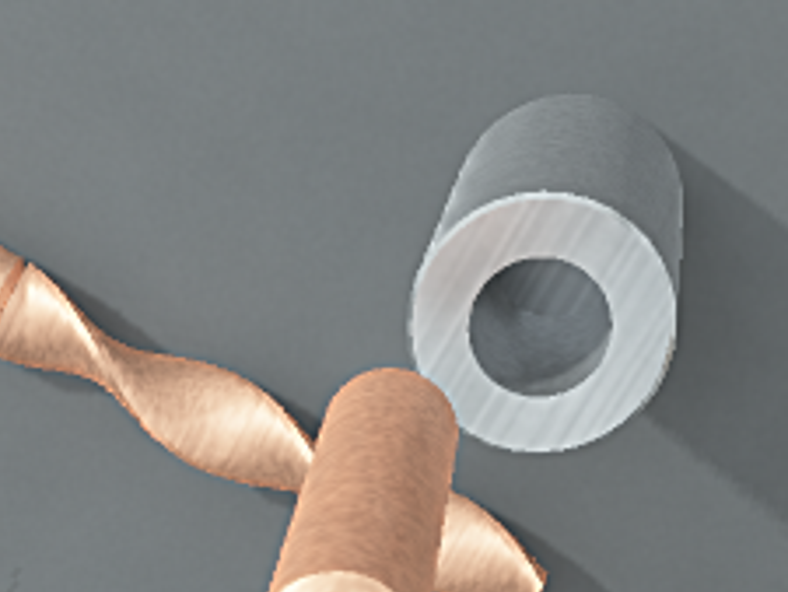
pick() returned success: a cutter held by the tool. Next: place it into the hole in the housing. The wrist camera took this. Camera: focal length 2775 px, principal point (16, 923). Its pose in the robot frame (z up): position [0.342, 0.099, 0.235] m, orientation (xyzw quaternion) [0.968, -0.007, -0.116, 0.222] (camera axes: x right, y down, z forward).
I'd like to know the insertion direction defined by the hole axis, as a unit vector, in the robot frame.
[0.00, 0.00, -1.00]
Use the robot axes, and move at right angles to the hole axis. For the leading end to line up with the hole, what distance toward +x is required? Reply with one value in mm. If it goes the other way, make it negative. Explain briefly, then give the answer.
Move to the right ≈ 8.1 mm, along [1.00, -0.07, 0.00]
Move toward the bottom of the picture ≈ -2.0 mm, along [-0.07, -1.00, 0.00]
x: 8.1 × 1.0 + -2.0 × -0.07 = 8.2 mm
=> 8.2
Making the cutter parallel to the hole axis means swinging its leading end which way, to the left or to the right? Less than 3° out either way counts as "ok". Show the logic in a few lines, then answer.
Leading end at (391, 430)
30 mm back along its center line: (354, 581)
If it were straight, that would be at (334, 582)
The difference has a component of 20.1 px to the right
At about 18.35 px/mm, that's 20.1 / 18.35 = 1.1 mm
Its tail end leans asin(1.1 / 30) = 2° that way, so its leading end points to the left
=> ok
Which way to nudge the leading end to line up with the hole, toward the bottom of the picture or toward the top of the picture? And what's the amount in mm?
up, 2.0 mm
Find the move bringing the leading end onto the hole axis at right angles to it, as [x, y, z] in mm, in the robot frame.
[8.2, 1.4, 0.0]
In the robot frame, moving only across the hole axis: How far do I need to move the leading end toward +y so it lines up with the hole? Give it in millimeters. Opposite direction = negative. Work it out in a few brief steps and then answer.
Move to the right ≈ 8.1 mm, along [1.00, -0.07, 0.00]
Move toward the bottom of the picture ≈ -2.0 mm, along [-0.07, -1.00, 0.00]
y: 8.1 × -0.07 + -2.0 × -1.0 = 1.4 mm
=> 1.4
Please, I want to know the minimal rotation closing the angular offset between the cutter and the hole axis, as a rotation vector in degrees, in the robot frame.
[0, -2, 0]
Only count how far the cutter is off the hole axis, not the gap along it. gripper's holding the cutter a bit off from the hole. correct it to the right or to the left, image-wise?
to the right
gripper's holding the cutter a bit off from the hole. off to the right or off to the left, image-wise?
to the left
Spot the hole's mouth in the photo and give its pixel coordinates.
(539, 327)
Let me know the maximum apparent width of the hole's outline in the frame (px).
145 px
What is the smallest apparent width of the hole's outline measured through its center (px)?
139 px
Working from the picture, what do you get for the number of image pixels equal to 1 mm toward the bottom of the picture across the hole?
14.3
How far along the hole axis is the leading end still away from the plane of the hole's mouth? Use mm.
Hard to tell from nearly end-on: roughly 10 to 32 mm. A look from the side would settle it.
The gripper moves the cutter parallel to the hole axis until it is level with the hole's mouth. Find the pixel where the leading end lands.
(421, 349)
